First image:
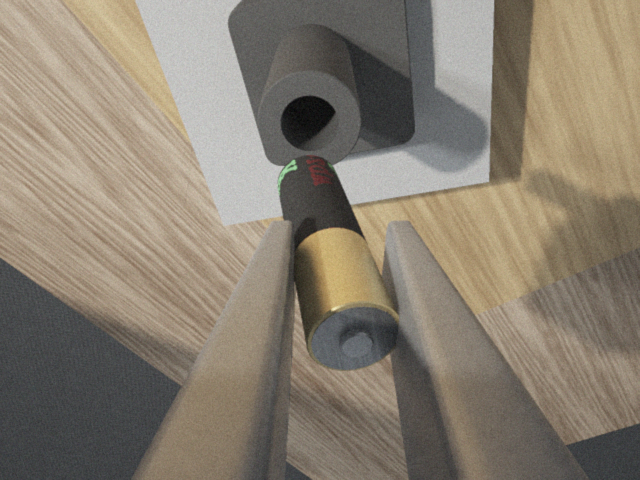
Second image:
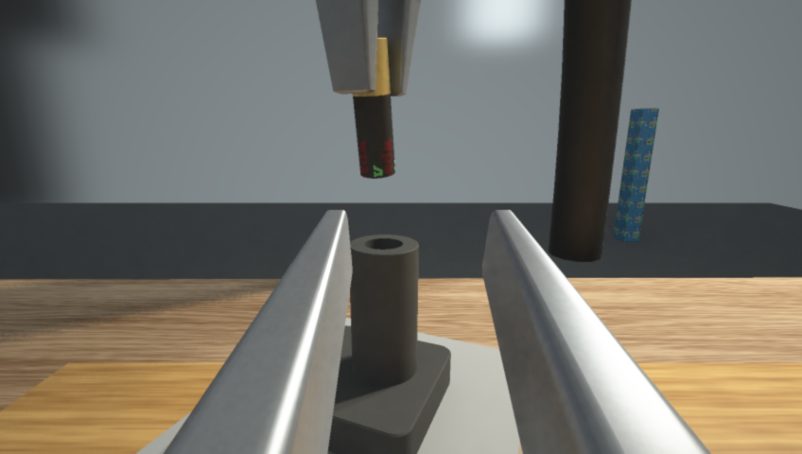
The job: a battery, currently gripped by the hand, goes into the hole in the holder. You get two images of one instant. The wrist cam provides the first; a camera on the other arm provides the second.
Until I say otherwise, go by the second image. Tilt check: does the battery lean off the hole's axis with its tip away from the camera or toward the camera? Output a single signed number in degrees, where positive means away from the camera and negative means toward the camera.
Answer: +9

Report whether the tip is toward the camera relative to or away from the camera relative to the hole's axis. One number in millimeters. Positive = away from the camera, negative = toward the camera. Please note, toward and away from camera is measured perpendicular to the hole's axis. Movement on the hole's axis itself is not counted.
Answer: +1.4

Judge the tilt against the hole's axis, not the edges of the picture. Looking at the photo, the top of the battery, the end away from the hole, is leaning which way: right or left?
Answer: left

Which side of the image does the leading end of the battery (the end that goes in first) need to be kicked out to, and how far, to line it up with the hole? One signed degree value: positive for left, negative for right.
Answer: 4°
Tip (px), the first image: (307,182)
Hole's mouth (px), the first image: (309,124)
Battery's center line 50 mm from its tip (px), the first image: (355,339)
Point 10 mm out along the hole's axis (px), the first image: (308,139)
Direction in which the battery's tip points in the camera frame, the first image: [-0.16, -0.56, 0.81]
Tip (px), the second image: (378,174)
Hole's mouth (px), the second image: (383,243)
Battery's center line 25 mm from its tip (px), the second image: (372,110)
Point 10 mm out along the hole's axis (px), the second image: (383,220)
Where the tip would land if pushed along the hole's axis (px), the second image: (378,242)
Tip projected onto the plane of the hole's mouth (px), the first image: (309,132)

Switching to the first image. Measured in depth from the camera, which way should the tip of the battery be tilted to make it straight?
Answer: Toward the camera
